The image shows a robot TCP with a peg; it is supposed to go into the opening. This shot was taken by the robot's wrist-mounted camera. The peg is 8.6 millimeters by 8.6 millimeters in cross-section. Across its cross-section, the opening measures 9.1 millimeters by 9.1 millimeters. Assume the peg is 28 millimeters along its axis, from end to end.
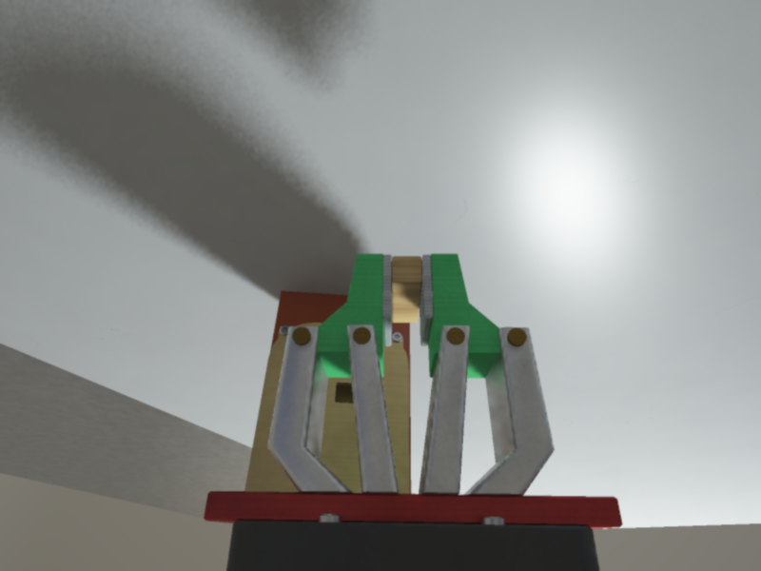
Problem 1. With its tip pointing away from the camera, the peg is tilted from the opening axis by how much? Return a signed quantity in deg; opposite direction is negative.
7
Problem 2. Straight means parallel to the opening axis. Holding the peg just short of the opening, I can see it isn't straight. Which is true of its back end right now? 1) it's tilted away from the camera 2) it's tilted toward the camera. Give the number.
2
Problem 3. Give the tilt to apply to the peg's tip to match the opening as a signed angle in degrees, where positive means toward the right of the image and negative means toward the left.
-5°
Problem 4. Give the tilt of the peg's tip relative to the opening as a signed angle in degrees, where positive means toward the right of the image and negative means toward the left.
+5°
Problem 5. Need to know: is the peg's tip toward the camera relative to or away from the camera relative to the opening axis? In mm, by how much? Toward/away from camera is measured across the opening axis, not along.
away, 8.5 mm
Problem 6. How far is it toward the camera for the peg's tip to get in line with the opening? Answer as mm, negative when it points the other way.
8.5
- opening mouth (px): [346, 392]
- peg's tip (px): [404, 311]
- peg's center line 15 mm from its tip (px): [405, 290]
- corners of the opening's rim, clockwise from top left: [336, 382], [357, 383], [356, 403], [334, 402]
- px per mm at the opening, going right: 2.4
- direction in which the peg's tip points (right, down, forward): [0.02, 0.47, 0.88]
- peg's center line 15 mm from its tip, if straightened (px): [410, 285]
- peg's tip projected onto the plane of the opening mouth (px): [389, 379]
